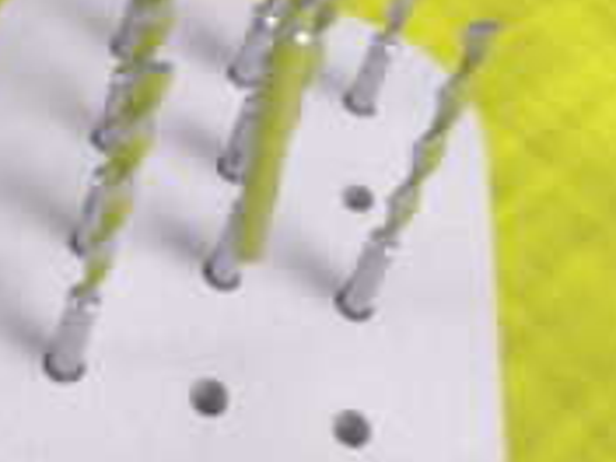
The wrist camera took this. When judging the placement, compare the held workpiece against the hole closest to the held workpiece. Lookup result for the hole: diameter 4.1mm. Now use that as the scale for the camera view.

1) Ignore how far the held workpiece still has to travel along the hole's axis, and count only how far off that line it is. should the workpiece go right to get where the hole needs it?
yes

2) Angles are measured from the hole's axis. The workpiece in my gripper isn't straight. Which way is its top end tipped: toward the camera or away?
Away from the camera.

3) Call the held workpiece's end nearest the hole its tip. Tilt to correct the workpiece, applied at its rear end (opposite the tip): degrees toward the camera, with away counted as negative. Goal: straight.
6°

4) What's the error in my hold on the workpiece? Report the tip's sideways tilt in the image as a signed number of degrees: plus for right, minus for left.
7°
